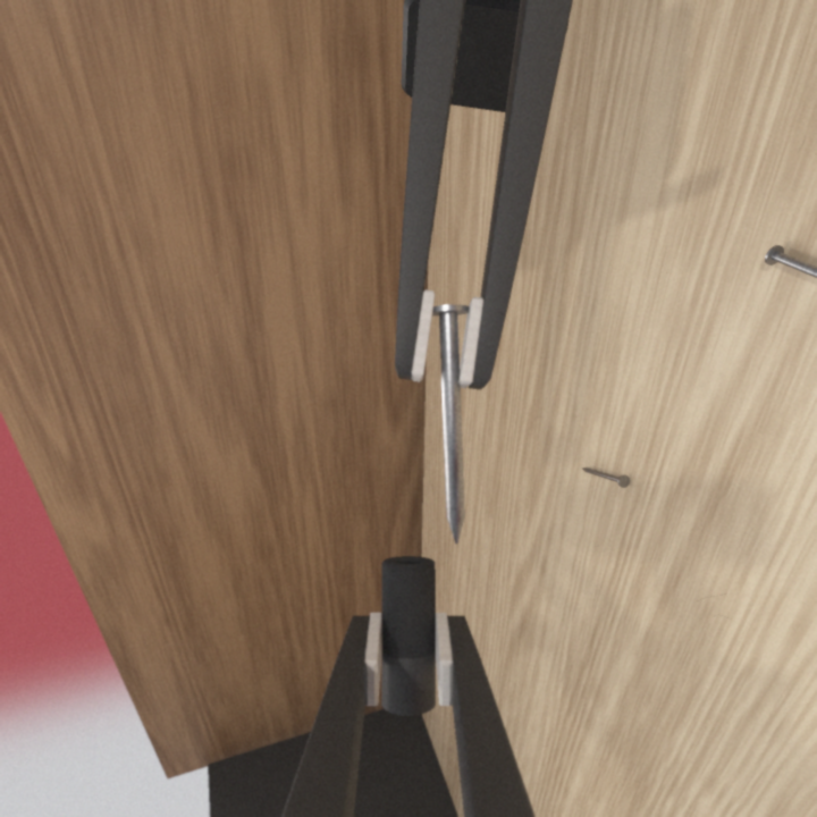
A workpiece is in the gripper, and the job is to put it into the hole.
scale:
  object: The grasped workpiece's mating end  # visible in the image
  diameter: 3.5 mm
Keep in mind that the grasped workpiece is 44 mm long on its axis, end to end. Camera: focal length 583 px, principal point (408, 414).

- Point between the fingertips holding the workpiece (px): (440, 382)
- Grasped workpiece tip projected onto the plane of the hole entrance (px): (456, 560)
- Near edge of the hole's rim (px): (408, 563)
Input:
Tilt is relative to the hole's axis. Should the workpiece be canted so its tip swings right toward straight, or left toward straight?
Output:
Left
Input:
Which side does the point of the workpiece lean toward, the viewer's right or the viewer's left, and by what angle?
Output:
The viewer's right, 2.1°
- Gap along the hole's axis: 3.1 mm
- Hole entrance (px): (408, 560)
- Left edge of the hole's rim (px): (395, 560)
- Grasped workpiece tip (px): (456, 543)
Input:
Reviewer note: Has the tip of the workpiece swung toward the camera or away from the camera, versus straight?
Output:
The tip has swung 5.7° away from the camera.
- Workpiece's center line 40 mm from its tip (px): (449, 331)
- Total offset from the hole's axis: 9.1 mm
